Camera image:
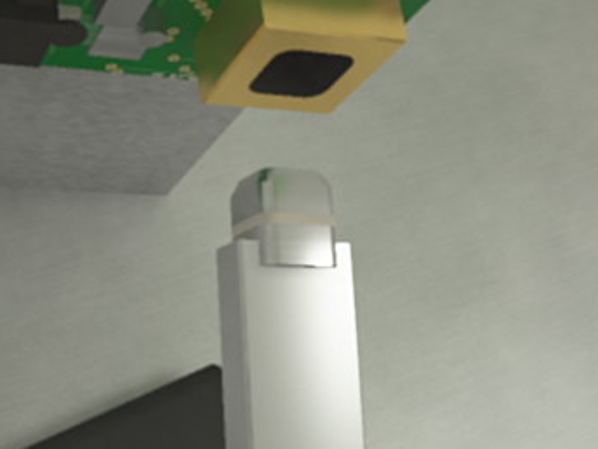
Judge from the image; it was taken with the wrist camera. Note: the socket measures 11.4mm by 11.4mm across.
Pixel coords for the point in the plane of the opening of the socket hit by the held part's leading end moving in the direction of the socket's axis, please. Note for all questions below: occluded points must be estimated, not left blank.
[262, 66]

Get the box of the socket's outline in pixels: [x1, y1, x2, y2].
[241, 47, 361, 99]

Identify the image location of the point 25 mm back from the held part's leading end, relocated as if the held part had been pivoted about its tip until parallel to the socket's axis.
[311, 381]

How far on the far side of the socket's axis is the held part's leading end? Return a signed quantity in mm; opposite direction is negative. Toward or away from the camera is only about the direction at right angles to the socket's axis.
-4.1

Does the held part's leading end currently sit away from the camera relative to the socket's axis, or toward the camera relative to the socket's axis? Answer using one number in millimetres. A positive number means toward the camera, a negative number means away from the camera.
4.1

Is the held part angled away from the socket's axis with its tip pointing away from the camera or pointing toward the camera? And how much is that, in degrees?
Toward, 8°

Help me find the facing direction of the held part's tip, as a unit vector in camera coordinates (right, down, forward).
[-0.05, -0.98, 0.18]

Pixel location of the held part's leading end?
[279, 177]

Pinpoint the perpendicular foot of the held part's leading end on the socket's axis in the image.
[319, 183]

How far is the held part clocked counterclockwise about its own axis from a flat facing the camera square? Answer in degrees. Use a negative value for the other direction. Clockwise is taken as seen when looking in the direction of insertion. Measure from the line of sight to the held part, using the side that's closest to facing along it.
-29
